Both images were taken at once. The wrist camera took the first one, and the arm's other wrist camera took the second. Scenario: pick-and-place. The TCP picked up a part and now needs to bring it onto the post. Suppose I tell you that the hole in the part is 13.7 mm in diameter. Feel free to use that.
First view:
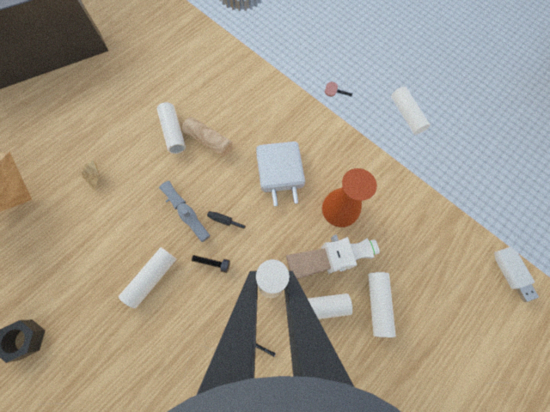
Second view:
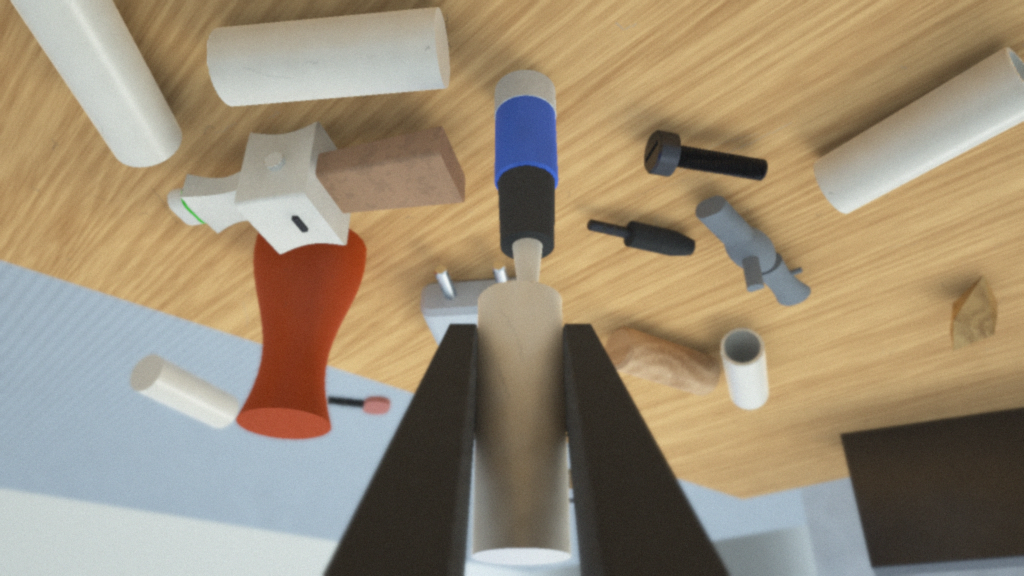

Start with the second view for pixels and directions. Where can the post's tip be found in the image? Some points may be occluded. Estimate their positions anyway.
(528, 291)
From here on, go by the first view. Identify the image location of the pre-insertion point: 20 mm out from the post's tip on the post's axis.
(268, 277)
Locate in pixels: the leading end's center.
(270, 284)
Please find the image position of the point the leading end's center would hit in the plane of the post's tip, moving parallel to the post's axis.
(270, 285)
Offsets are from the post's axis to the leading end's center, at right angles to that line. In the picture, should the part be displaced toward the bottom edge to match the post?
No
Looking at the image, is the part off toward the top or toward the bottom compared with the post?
It's off toward the bottom of the image.
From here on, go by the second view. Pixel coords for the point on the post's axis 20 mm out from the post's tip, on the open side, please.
(529, 382)
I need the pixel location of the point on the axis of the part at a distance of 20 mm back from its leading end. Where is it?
(520, 395)
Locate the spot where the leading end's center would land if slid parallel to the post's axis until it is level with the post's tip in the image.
(519, 283)
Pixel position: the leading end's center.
(519, 300)
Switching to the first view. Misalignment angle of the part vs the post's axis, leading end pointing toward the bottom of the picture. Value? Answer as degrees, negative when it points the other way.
+1
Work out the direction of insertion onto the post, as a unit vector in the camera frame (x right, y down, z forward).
[-0.03, 0.33, 0.95]
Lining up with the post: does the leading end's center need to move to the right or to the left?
Left
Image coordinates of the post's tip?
(268, 280)
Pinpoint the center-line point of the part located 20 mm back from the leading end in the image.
(271, 281)
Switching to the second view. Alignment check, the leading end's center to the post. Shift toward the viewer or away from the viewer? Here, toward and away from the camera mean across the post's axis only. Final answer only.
Away
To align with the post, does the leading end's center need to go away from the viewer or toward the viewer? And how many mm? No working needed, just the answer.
3.5 mm away
